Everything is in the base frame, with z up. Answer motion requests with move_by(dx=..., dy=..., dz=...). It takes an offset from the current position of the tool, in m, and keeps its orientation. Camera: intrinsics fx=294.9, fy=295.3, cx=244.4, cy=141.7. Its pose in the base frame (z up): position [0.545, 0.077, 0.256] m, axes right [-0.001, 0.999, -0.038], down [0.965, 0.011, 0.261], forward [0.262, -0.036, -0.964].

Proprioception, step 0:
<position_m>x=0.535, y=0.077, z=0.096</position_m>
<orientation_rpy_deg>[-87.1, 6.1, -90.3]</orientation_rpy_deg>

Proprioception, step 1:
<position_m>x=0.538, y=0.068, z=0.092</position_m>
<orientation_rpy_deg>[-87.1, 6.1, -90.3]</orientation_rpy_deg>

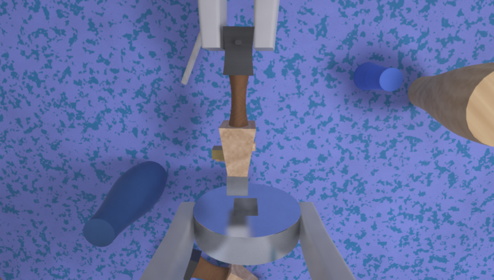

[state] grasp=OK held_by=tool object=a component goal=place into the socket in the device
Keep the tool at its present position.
move_by(dx=0.000, dy=0.000, dz=0.000)
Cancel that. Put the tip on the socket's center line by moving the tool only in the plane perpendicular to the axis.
move_by(dx=0.000, dy=0.005, dz=0.003)
